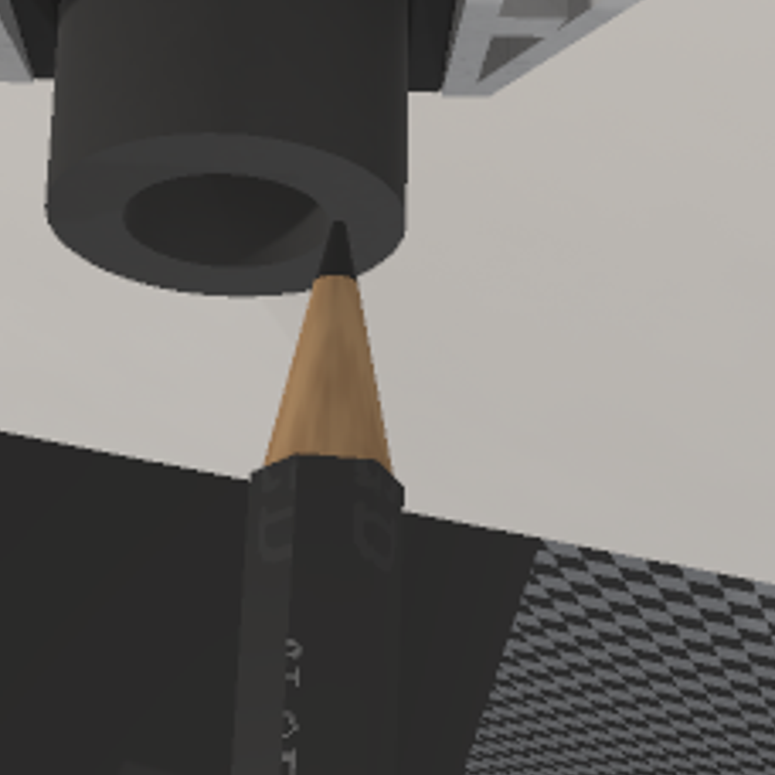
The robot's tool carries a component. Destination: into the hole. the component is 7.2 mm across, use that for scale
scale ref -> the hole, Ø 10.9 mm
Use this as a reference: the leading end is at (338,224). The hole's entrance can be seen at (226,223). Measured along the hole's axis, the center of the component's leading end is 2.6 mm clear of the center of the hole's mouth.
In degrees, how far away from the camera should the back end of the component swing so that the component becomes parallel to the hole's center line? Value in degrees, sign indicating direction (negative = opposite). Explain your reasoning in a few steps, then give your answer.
If it were straight, the component would be seen about 64° from end-on
It's seen about 62° from end-on
Its back end leans 64 - 62 = 2° toward the camera, so its leading end points away from the camera
Final answer: 2
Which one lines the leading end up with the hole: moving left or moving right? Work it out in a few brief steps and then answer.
Leading end at (338,224), hole at (226,223)
Gap along the axis ≈ 2.6 mm
Pushed straight in, it lands at (339,175)
Its miss has a component of 111.6 px right
Scale that way ≈ 19.68 px/mm
Offset = 111.6 / 19.68 = 5.7 mm
Final answer: left
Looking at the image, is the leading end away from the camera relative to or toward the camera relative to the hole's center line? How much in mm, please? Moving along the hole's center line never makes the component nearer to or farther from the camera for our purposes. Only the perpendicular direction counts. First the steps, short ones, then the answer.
Leading end at (338,224), hole at (226,223)
Gap along the axis ≈ 2.6 mm
Pushed straight in, it lands at (339,175)
Its miss has a component of 51.6 px toward the camera
Scale that way ≈ 9.1 px/mm
Offset = 51.6 / 9.1 = 5.7 mm
Final answer: 5.7 mm toward
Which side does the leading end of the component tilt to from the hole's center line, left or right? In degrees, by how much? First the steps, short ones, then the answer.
Leading end at (338,224)
20 mm back along its center line: (321,620)
If it were straight, that would be at (331,623)
The difference has a component of 10.8 px left
At about 22.12 px/mm, that's 10.8 / 22.12 = 0.5 mm
Its back end leans asin(0.5 / 20) = 1° that way, so its leading end points right
Final answer: 1 degree right
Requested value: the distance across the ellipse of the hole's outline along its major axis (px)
207
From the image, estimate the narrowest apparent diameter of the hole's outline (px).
93
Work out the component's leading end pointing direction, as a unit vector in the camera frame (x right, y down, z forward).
[0.04, -0.94, 0.33]
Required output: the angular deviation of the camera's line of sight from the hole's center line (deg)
64
